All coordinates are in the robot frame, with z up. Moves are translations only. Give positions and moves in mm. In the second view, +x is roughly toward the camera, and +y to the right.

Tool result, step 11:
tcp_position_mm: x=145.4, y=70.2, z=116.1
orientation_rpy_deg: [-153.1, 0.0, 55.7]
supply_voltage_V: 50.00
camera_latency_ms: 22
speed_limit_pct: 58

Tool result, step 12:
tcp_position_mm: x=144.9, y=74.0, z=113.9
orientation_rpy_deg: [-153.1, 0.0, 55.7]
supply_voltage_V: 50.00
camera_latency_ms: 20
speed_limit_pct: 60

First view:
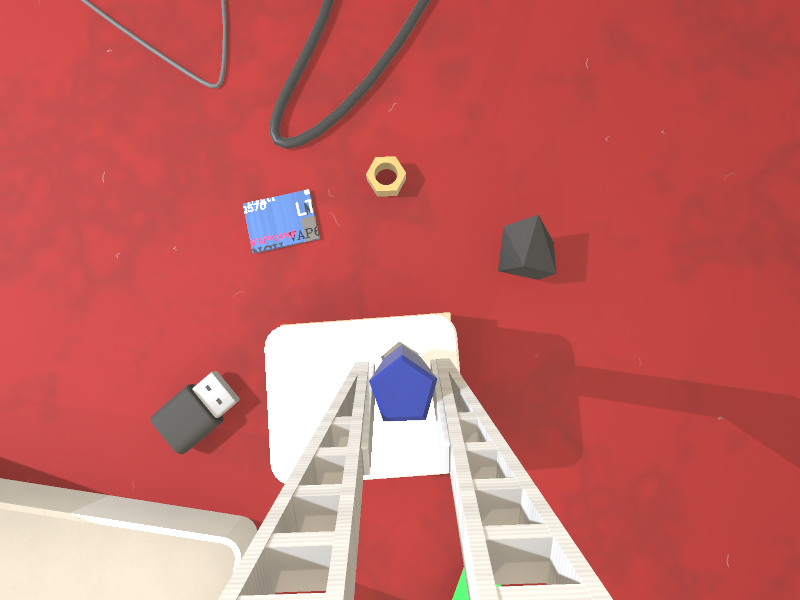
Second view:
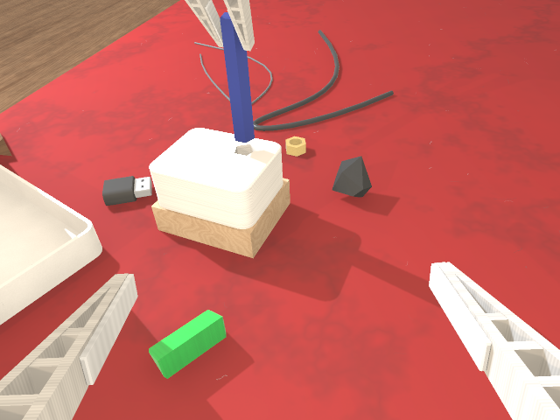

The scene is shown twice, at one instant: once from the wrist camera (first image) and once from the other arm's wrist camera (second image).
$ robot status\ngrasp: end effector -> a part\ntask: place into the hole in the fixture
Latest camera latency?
20 ms
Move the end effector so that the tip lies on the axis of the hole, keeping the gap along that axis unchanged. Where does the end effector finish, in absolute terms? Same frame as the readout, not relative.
x=144.6, y=73.4, z=113.9
